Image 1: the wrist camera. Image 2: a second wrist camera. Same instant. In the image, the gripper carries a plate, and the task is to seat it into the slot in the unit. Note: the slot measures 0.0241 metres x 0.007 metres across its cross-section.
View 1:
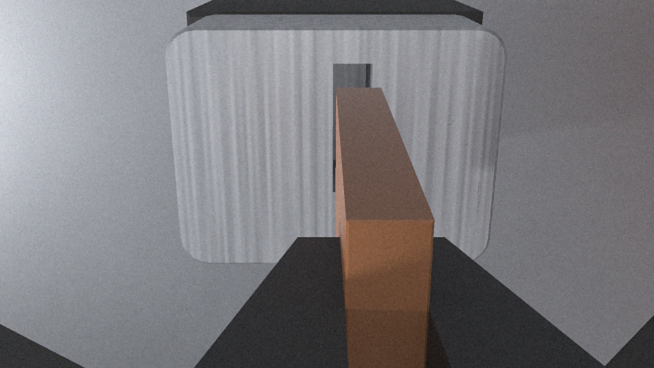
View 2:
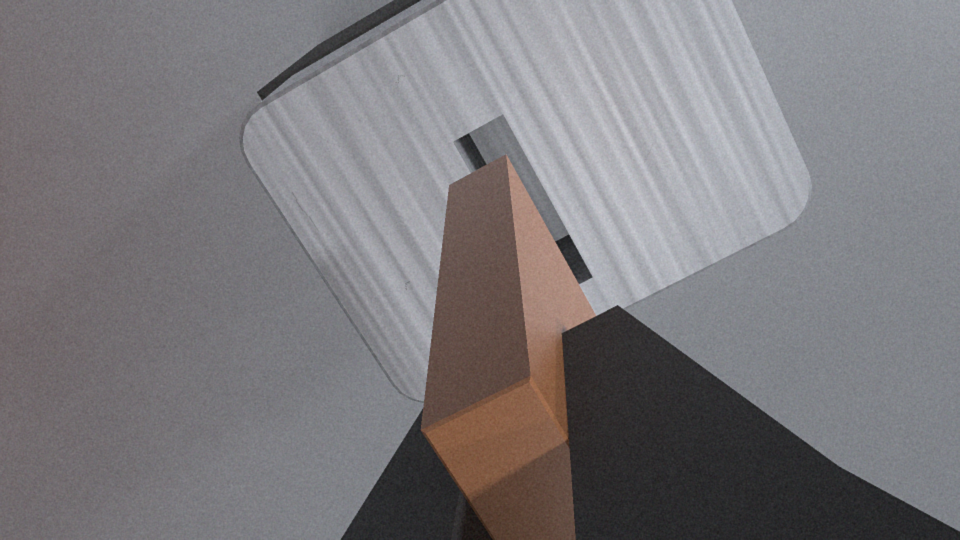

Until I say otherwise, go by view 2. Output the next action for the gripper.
It's lined up and straight, so slide it straight in.
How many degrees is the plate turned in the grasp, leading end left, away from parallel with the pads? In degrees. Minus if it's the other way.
0
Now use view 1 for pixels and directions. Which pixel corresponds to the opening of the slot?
(352, 130)
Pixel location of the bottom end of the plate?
(357, 164)
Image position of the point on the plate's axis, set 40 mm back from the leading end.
(376, 294)
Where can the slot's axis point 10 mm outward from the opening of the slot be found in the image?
(354, 145)
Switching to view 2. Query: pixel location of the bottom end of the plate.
(532, 264)
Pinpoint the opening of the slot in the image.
(524, 211)
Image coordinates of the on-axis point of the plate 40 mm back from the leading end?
(563, 472)
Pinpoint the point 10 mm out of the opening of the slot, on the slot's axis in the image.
(528, 236)
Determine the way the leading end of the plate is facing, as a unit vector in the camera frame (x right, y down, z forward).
[0.00, -0.35, 0.94]
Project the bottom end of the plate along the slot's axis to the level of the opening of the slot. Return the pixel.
(523, 211)
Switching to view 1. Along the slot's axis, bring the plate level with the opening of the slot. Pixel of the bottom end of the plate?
(352, 130)
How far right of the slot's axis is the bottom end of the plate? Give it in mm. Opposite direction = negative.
0.1
